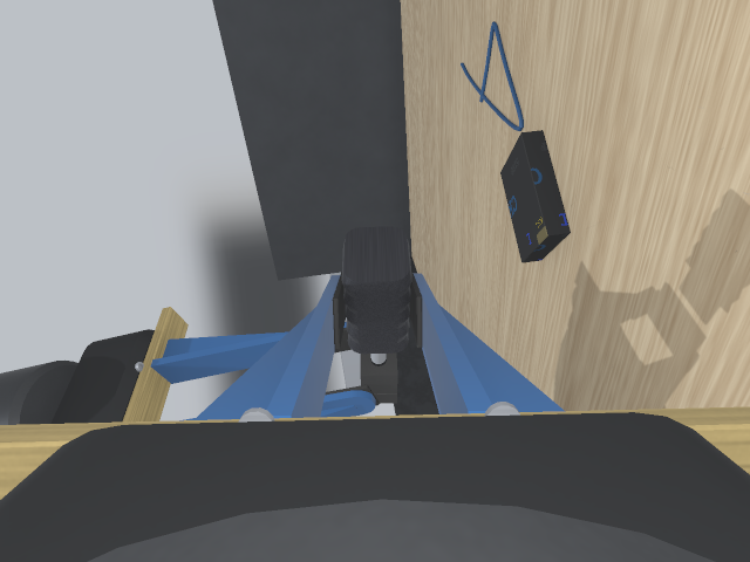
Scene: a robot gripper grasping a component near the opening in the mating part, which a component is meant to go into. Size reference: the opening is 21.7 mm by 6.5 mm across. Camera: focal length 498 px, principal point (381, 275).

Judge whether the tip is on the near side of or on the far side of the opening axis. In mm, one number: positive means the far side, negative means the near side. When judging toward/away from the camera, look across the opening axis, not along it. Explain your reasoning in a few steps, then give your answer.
Tip at (378, 343), opening at (378, 344)
Gap along the axis ≈ 4.1 mm
Pushed straight in, it lands at (378, 349)
Its miss has a component of 4.6 px to the near side
Scale that way ≈ 1.96 px/mm
Offset = 4.6 / 1.96 = 2.3 mm
Answer: -2.3
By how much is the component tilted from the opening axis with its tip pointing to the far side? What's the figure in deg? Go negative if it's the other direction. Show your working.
Tip at (378, 343)
50 mm back along its center line: (376, 258)
If it were straight, that would be at (376, 258)
The difference has a component of 0.2 px to the far side
At about 2.07 px/mm, that's 0.2 / 2.07 = 0.1 mm
Its tail end leans asin(0.1 / 50) = 0° that way
Answer: 0
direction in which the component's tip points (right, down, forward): [0.01, 0.68, 0.73]
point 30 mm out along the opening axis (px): (377, 298)
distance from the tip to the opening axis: 2.3 mm
